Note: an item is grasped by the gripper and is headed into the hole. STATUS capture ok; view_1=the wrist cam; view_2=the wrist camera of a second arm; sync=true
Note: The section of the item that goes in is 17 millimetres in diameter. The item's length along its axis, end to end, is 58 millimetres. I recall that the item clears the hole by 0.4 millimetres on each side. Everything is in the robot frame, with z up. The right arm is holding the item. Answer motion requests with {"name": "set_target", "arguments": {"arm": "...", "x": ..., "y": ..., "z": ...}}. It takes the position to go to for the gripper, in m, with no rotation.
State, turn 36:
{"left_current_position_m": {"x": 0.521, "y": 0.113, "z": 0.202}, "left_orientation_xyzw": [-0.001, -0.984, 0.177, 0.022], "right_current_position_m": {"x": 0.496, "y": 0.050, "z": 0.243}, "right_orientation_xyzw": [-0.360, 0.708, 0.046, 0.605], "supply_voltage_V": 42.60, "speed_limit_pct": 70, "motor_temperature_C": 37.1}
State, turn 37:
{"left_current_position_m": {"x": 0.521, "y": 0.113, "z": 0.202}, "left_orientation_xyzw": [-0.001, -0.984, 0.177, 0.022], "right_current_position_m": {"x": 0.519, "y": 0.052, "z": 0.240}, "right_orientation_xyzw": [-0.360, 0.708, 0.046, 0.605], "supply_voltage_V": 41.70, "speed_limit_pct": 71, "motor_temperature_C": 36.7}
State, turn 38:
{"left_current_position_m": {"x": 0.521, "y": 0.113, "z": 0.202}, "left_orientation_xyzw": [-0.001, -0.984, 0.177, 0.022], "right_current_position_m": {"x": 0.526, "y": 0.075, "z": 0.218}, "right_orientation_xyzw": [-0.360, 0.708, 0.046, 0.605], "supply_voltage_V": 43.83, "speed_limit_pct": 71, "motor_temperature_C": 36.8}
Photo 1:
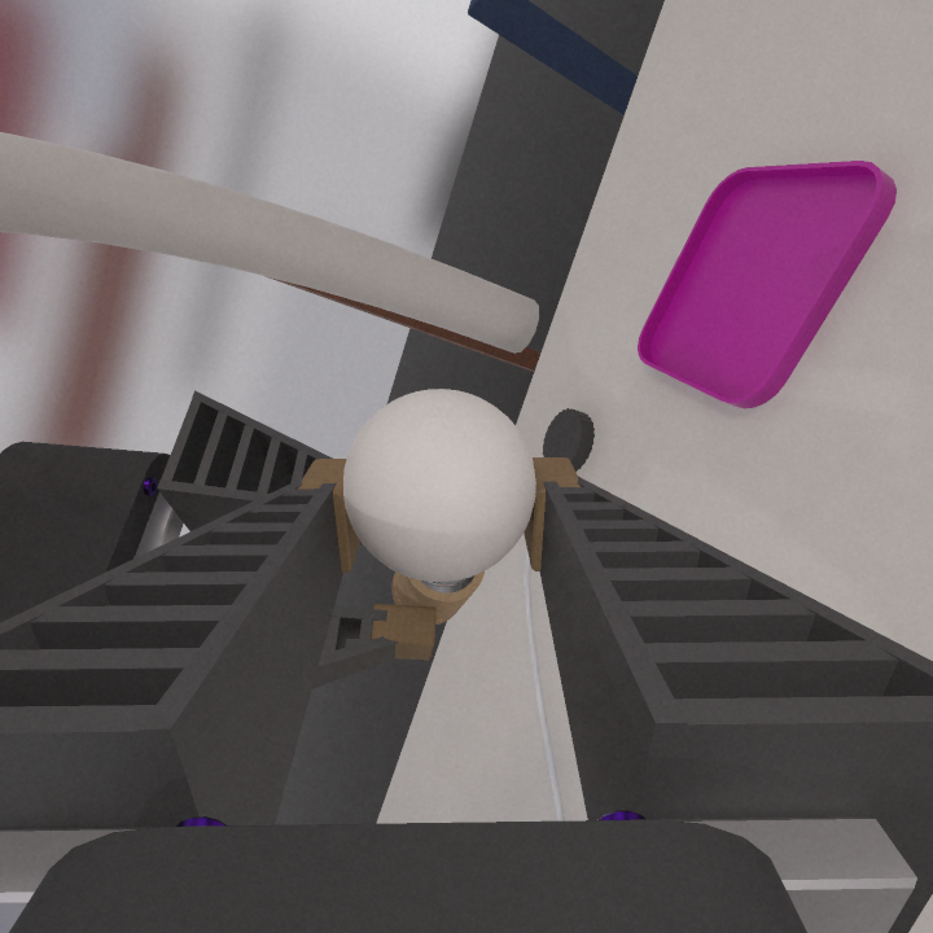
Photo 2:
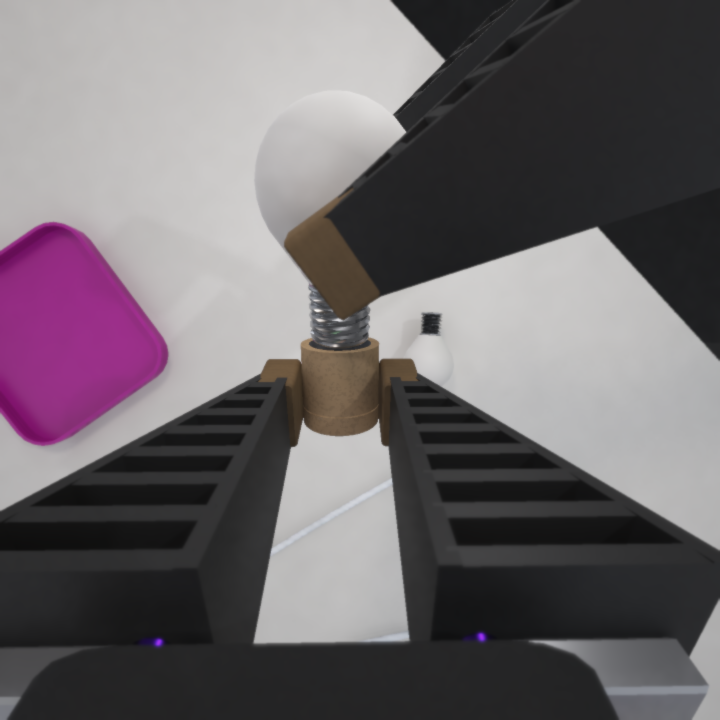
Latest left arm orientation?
[-0.001, -0.984, 0.177, 0.022]
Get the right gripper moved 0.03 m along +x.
{"name": "set_target", "arguments": {"arm": "right", "x": 0.556, "y": 0.075, "z": 0.218}}
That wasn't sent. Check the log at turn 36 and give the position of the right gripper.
{"x": 0.496, "y": 0.050, "z": 0.243}
